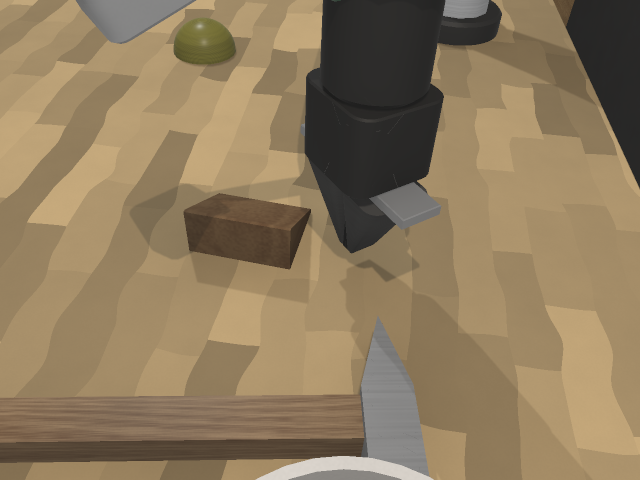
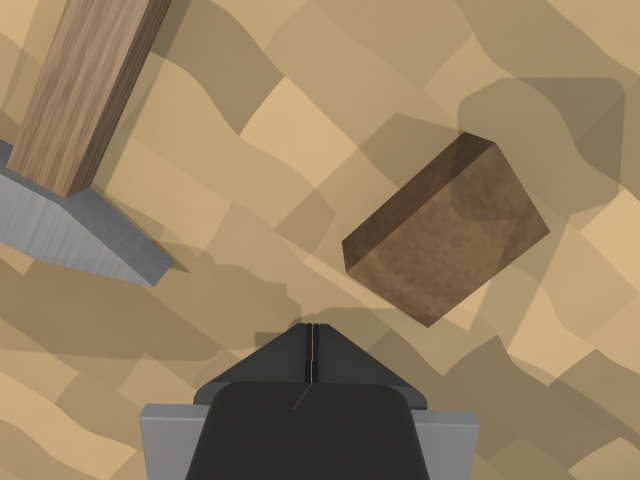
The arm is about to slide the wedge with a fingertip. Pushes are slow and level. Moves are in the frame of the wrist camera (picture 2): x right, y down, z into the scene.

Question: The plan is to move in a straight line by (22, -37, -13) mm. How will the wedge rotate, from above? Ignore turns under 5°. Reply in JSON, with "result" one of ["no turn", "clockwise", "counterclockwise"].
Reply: {"result": "clockwise"}

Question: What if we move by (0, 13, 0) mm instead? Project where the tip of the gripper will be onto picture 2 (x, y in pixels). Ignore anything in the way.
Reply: (312, 374)

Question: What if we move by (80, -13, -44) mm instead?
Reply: (591, 330)

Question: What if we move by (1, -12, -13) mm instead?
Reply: (313, 315)

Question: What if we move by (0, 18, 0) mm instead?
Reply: (312, 388)
